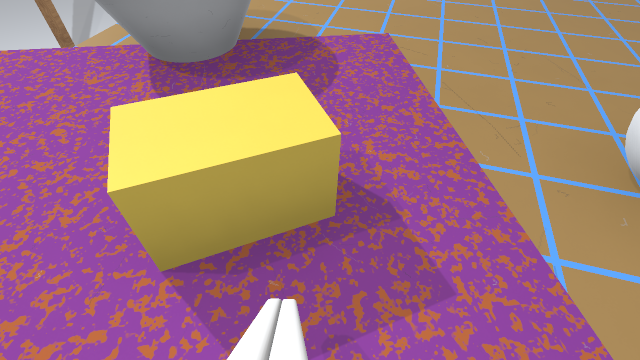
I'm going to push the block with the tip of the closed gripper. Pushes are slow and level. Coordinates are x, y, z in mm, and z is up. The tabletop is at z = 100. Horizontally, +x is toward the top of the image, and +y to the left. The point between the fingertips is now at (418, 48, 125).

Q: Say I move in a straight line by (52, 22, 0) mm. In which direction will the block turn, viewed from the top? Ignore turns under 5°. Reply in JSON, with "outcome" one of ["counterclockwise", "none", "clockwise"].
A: {"outcome": "none"}

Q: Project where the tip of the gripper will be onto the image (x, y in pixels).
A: (237, 178)

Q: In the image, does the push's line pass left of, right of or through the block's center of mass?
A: Through it

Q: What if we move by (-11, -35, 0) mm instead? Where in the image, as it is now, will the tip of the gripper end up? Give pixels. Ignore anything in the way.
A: (408, 347)

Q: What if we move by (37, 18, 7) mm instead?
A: (237, 195)

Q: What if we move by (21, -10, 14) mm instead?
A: (317, 219)

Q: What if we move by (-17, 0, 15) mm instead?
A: (271, 354)

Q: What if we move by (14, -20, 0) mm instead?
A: (347, 263)
